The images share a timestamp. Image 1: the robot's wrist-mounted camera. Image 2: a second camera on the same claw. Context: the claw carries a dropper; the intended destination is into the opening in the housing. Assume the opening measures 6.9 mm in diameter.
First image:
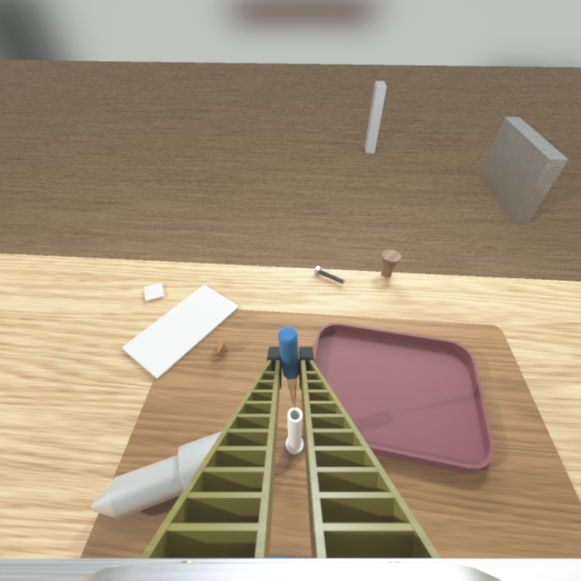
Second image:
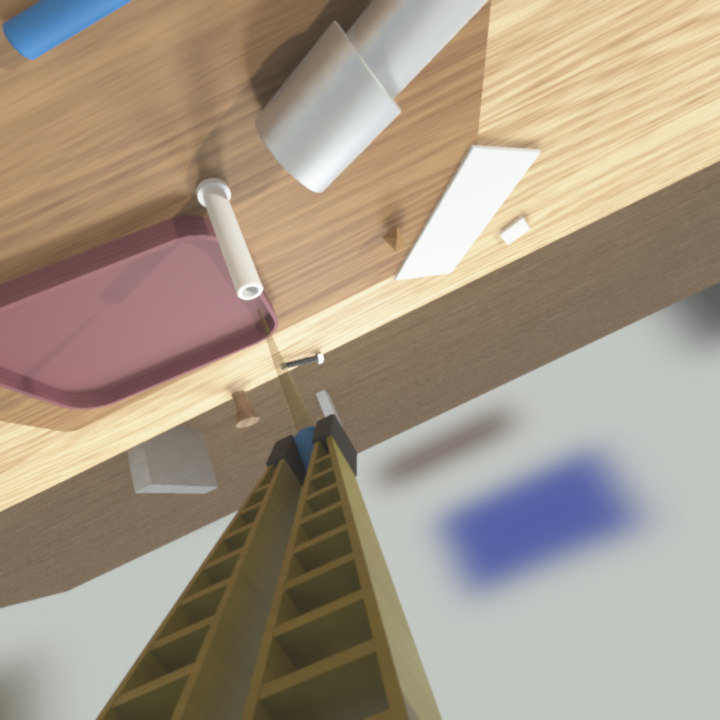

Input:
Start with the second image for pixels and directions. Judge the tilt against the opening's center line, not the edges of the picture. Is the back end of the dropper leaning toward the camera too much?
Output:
Yes
